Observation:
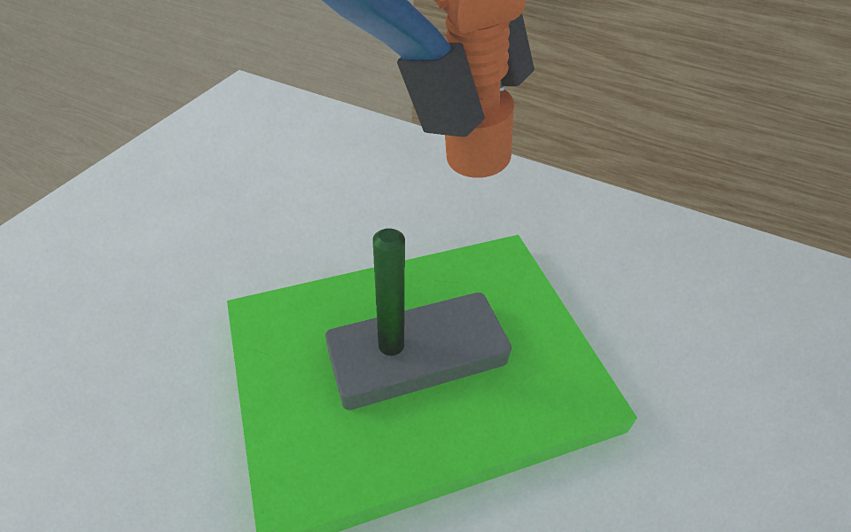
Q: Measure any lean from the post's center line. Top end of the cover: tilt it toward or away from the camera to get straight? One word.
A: away
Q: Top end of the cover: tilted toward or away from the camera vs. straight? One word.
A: toward
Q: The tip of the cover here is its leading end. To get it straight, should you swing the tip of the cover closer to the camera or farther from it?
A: closer
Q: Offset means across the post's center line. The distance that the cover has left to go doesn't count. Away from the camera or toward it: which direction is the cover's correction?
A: Toward the camera.
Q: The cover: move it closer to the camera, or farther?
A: Closer
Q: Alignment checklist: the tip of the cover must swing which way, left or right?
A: left
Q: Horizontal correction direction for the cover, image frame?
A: left
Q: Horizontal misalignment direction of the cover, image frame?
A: right
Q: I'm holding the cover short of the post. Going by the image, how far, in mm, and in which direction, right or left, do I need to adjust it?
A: 28.3 mm, left
